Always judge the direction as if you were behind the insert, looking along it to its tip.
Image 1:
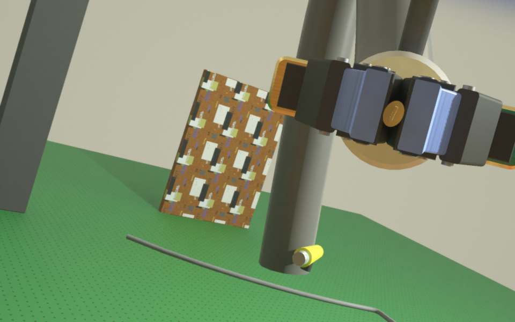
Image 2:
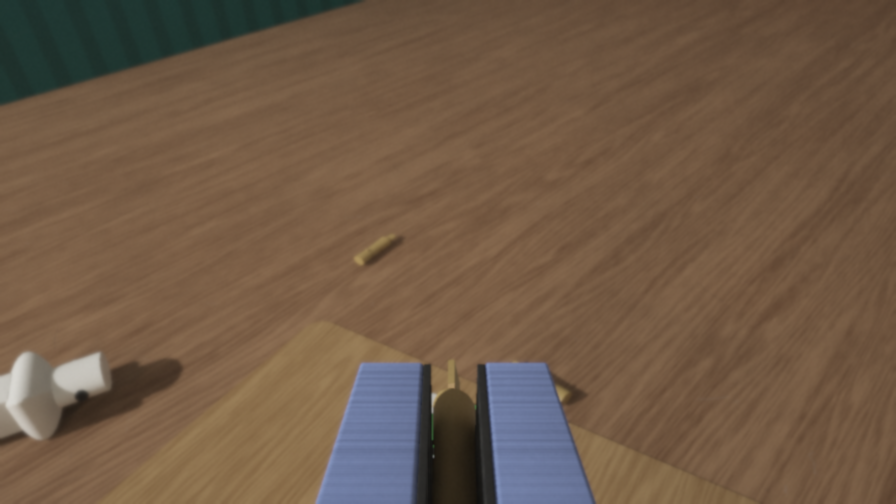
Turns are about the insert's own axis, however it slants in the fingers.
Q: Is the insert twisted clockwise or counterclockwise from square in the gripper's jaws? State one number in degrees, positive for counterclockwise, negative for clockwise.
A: 11
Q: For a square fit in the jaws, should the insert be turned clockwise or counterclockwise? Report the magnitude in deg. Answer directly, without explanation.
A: 11° clockwise
